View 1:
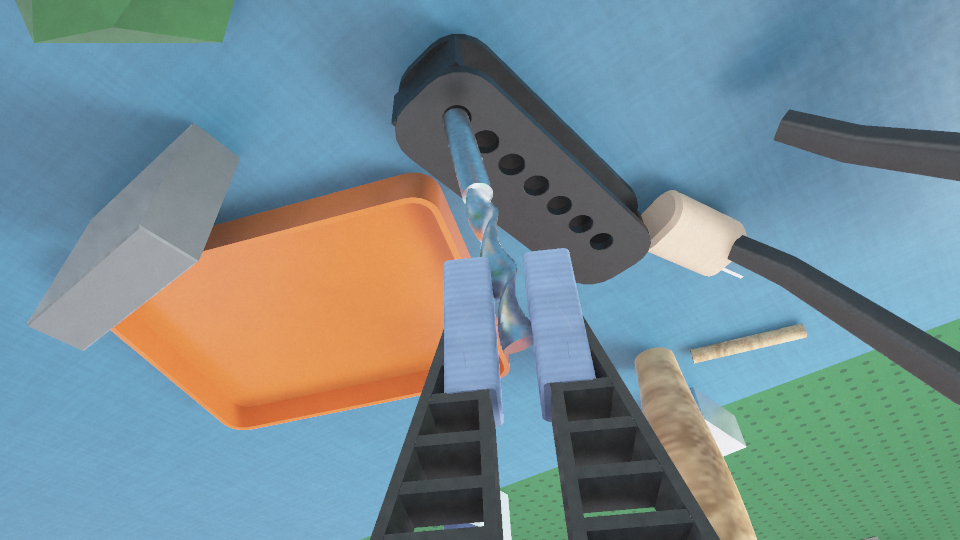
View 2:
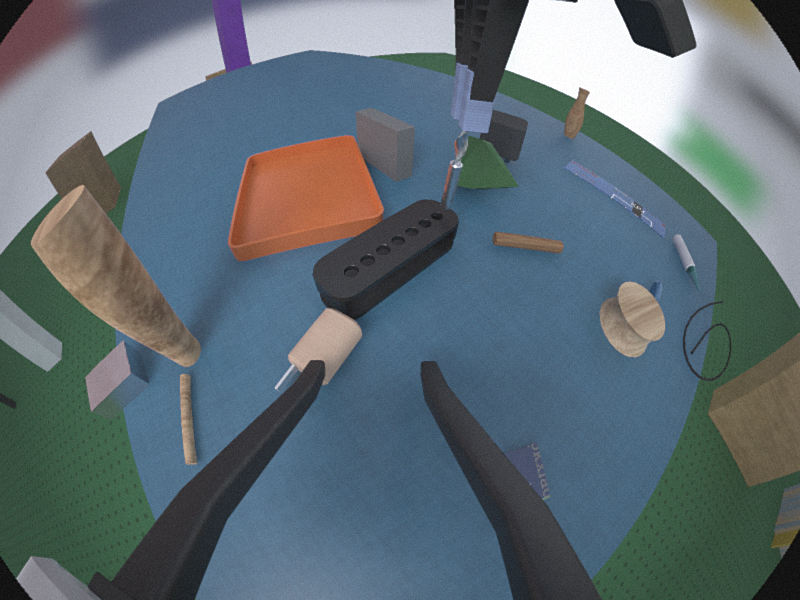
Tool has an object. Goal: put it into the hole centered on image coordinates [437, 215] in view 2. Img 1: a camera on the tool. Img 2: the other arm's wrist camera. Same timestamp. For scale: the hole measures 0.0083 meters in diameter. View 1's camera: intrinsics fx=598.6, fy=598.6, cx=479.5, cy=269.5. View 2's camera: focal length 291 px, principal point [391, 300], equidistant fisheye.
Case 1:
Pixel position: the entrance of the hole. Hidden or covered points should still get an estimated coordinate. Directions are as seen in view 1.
[456, 118]
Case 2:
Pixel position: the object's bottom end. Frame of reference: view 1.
[455, 118]
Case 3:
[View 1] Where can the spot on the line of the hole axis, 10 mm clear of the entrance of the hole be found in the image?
[457, 137]
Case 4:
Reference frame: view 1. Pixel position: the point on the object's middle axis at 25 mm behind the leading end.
[470, 169]
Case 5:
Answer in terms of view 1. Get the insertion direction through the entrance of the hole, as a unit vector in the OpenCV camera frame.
[-0.04, -0.72, 0.70]
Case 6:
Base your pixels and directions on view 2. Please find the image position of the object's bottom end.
[445, 206]
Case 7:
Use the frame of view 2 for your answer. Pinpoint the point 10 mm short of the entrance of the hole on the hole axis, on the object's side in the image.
[438, 204]
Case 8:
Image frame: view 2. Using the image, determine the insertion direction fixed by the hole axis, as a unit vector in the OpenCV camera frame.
[-0.01, 0.56, 0.83]
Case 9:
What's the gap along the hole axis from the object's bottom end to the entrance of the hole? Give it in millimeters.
7.8 mm
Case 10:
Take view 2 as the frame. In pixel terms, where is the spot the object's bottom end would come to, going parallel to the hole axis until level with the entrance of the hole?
[443, 215]
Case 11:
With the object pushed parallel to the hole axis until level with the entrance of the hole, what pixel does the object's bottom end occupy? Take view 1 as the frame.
[454, 104]
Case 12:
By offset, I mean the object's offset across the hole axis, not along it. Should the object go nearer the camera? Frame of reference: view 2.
Yes
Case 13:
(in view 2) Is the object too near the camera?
No
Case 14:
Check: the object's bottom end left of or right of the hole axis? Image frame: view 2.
right
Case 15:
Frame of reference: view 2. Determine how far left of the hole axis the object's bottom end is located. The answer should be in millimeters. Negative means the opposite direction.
-4.5
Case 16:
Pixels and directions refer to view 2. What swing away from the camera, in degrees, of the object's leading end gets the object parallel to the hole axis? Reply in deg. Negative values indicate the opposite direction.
-7
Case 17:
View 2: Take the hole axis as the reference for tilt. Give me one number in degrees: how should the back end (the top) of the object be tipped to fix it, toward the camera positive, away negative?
-7°
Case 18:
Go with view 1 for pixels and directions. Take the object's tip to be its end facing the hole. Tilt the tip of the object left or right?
Right
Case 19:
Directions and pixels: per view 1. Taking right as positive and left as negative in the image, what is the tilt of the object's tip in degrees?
-8°
